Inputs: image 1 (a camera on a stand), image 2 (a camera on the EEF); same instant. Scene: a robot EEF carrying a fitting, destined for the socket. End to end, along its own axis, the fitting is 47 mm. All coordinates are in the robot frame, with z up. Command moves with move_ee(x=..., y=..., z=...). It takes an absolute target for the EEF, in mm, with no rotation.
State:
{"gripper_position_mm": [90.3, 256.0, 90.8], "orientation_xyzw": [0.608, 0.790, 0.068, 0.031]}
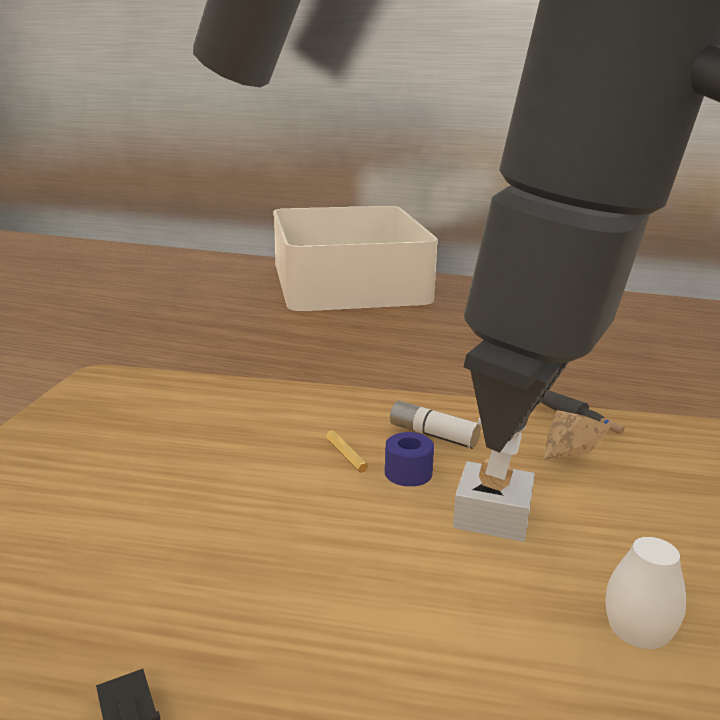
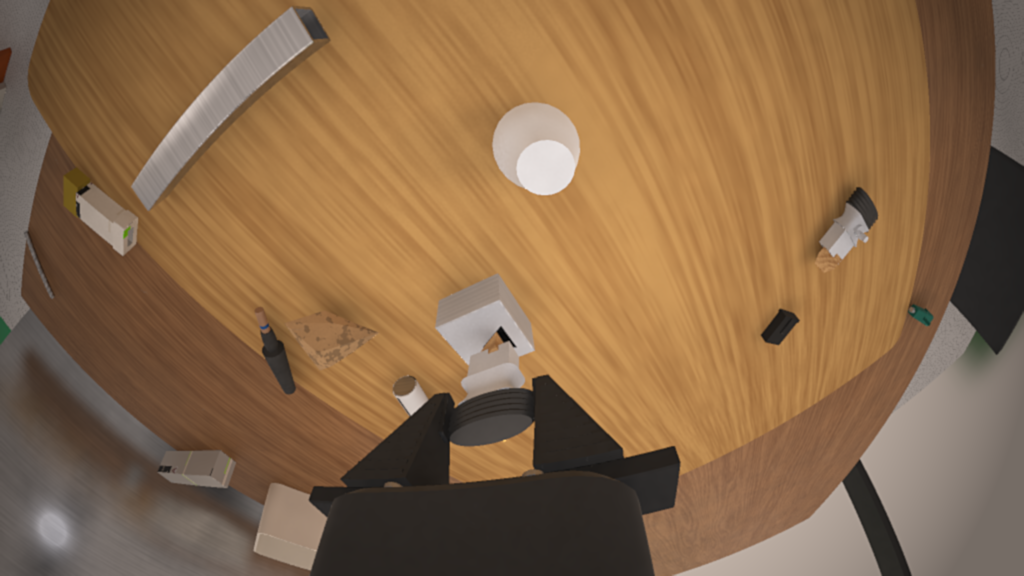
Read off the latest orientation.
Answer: [0.608, 0.790, 0.068, 0.031]

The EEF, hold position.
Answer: move_ee(x=90.3, y=256.0, z=90.8)
